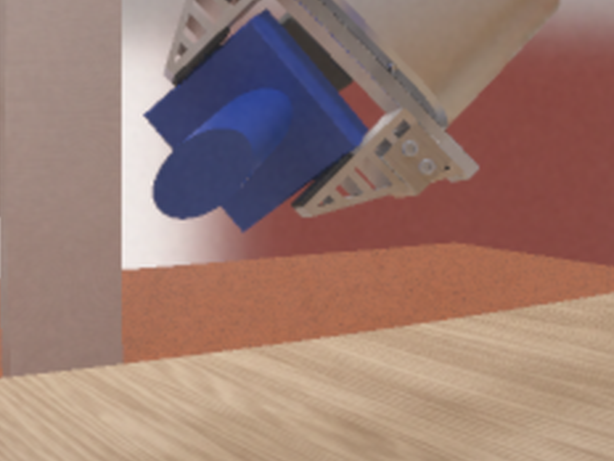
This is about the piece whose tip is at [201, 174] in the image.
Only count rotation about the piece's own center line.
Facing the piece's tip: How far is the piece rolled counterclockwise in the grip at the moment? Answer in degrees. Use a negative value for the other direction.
-4.2
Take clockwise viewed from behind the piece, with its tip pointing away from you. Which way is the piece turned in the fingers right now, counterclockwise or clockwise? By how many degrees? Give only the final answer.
4.2 deg counterclockwise
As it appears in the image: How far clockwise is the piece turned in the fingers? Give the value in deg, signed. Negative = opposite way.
4.2
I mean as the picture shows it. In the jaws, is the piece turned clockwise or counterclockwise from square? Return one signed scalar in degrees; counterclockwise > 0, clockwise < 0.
-4.2
